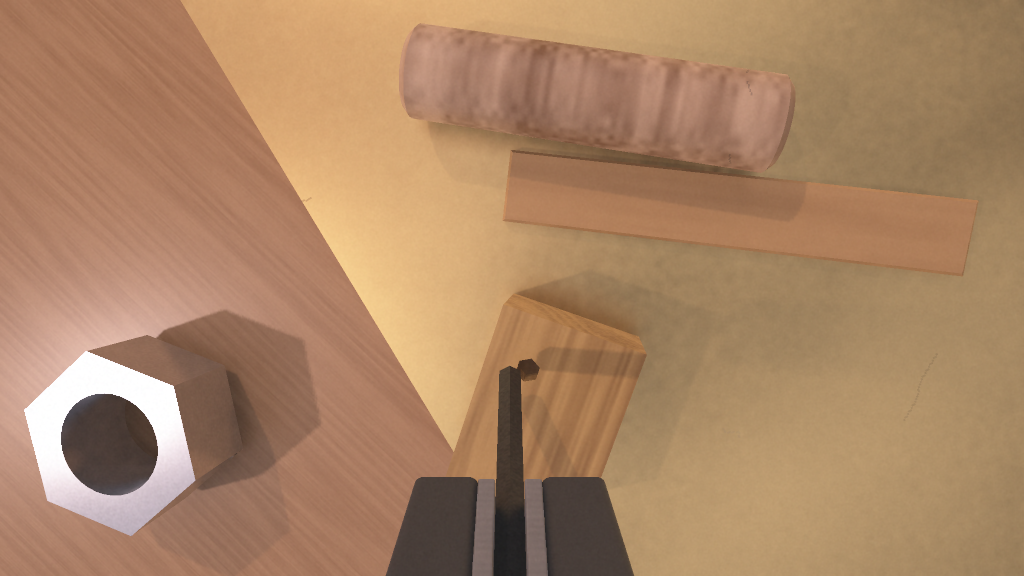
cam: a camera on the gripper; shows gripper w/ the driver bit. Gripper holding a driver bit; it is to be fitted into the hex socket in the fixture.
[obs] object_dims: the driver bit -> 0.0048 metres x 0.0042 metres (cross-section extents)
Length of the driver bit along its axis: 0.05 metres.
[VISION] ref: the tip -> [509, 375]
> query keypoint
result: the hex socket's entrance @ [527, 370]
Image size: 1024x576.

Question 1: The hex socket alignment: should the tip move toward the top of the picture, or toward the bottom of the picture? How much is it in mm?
1 mm down

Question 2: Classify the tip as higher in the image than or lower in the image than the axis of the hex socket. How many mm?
1 mm higher

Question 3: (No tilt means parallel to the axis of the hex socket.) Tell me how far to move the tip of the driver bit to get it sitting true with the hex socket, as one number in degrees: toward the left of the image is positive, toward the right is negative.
-7°

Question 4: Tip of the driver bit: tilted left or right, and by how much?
Left by 7°

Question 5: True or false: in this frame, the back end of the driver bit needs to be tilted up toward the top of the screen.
True

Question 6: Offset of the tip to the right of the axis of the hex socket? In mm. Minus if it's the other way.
-3

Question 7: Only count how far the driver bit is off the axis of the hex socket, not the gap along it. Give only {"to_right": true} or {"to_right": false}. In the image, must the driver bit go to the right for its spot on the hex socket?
{"to_right": true}

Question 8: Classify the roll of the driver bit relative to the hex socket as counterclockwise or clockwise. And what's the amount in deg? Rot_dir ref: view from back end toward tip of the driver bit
17° counterclockwise

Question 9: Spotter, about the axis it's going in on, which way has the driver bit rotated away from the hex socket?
Counterclockwise

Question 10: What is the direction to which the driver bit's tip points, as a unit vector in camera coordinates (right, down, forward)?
[0.00, -0.42, 0.91]

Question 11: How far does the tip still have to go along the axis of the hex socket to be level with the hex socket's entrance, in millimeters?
Unclear when looking along the axis: probably 0 to 11 mm. A side view would settle it.

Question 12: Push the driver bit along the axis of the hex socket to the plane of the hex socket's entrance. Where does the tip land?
[513, 366]
